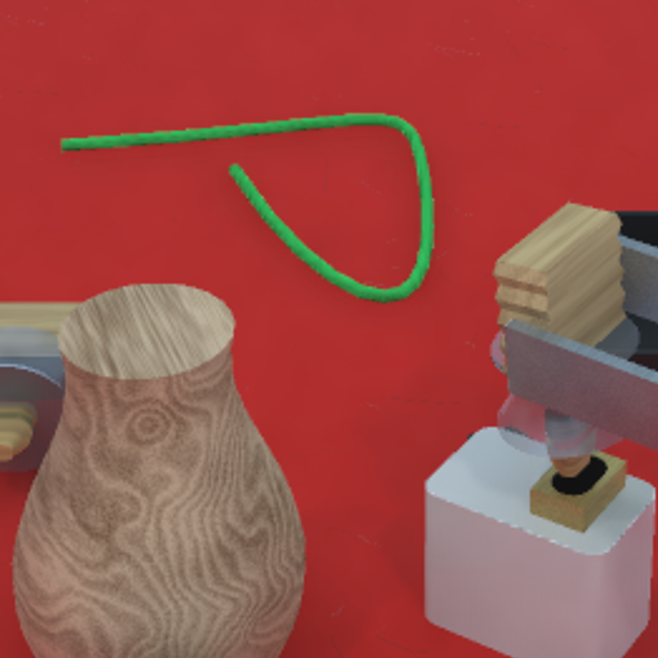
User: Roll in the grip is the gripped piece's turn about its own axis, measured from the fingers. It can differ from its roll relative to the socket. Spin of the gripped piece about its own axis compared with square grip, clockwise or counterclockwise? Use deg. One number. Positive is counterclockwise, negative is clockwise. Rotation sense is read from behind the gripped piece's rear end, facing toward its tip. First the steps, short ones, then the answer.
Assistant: Across its tip, its midline runs from [564, 464] to [582, 469]
Square in the fingers, that would run from [565, 463] to [582, 469]
So it's rolled about 1° counterclockwise
=> +1
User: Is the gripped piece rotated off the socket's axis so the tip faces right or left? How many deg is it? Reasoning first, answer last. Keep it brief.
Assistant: Tip at [573, 466]
50 mm back along its center line: [563, 320]
If it were straight, that would be at [579, 324]
The difference has a component of 16.0 px left
At about 3.47 px/mm, that's 16.0 / 3.47 = 4.6 mm
Its rear end leans asin(4.6 / 50) = 5° that way, so its tip points right
=> 5° right
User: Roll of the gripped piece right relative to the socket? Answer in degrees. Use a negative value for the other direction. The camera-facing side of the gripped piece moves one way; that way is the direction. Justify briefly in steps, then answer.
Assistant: Across its tip, its midline runs from [564, 464] to [582, 469]
Matched to the socket, that would run from [564, 464] to [583, 469]
So it's rolled about 2° left
=> -2
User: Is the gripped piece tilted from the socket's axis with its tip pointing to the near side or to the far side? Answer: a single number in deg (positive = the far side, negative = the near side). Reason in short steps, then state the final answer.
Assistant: Tip at [573, 466]
50 mm back along its center line: [563, 320]
If it were straight, that would be at [579, 324]
The difference has a component of 4.2 px to the far side
At about 1.91 px/mm, that's 4.2 / 1.91 = 2.2 mm
Its rear end leans asin(2.2 / 50) = 3° that way, so its tip points to the near side
=> -3
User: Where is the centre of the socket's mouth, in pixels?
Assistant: [579, 474]
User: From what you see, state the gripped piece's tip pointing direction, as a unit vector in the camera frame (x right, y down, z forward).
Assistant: [0.06, 0.93, 0.37]
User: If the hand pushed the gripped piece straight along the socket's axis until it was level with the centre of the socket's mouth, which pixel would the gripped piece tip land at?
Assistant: [573, 472]
